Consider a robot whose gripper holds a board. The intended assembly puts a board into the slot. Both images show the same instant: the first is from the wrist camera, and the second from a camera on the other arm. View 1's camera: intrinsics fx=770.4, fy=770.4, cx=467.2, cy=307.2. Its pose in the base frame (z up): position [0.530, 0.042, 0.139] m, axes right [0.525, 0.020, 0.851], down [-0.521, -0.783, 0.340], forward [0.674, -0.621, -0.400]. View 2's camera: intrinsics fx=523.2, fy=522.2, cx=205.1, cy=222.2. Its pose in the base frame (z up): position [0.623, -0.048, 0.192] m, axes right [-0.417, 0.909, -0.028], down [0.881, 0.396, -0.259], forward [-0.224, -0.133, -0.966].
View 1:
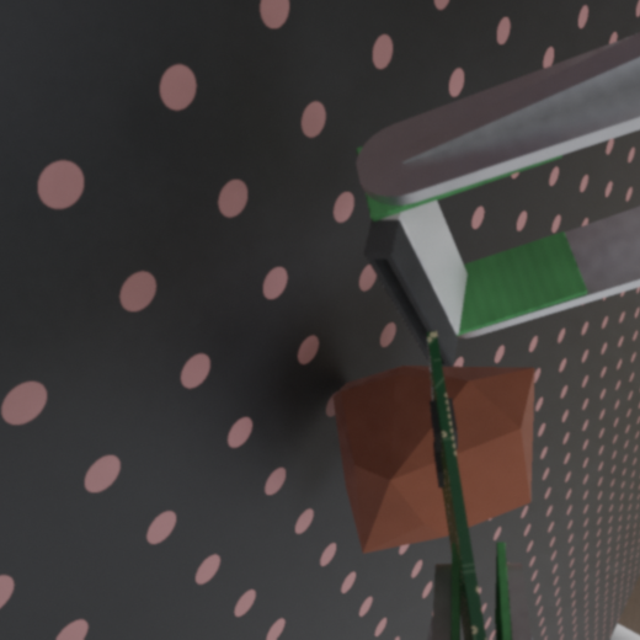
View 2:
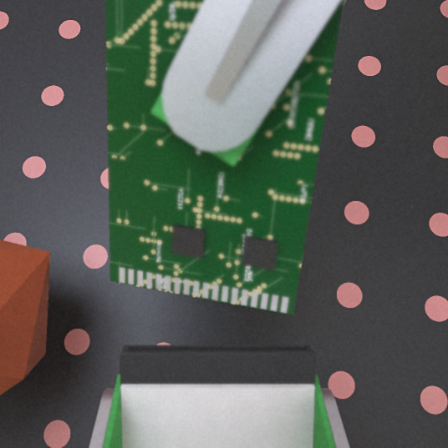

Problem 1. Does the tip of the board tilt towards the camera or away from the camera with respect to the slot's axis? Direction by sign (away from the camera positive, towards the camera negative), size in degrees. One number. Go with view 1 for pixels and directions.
9
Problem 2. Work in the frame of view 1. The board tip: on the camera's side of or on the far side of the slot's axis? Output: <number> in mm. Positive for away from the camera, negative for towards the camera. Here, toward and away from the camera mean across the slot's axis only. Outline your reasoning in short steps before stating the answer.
View 1: tip at [435, 392], slot at [413, 317]
View 2: tip at [199, 296], slot at [217, 348]
Let g be the gap along the axis, d the offset away from view 1's camera, and s the offset to the right in view 1
s ≈ 6.3 mm
In view 1 it looks 12.6 mm out along the axis: 0.88 g + 0.47 d - 0.01 s = 12.6
In view 2 it looks -3.8 mm across the axis (right is positive): -0.95 d - 0.32 s = -3.8
Solving: g = 13.4 mm, d = 1.9 mm
=> 1.9
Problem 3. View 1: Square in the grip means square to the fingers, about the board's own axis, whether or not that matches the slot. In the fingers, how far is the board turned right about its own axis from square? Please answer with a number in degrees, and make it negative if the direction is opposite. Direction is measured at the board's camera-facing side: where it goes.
0
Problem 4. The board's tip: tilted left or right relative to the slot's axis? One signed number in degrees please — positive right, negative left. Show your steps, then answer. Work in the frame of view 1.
Tip at [435, 392]
30 mm back along its center line: [460, 554]
If it were straight, that would be at [409, 561]
The difference has a component of 47.9 px right
At about 6.23 px/mm, that's 47.9 / 6.23 = 7.7 mm
Its back end leans asin(7.7 / 30) = 15° that way, so its tip points left
=> -15
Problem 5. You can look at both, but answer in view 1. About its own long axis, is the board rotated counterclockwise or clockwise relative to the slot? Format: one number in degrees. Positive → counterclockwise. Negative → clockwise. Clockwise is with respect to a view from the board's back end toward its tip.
-13
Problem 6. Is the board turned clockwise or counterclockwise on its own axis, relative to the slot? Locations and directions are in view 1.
Clockwise
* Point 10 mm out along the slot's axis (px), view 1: [405, 365]
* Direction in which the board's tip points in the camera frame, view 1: [-0.16, -0.79, 0.59]
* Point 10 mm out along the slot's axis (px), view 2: [217, 304]
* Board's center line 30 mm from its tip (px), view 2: [208, 157]
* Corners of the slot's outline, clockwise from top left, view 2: [128, 346], [306, 346], [308, 350], [127, 350]
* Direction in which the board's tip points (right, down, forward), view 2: [-0.06, 0.91, 0.42]
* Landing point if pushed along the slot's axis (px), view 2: [199, 358]
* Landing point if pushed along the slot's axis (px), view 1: [445, 327]
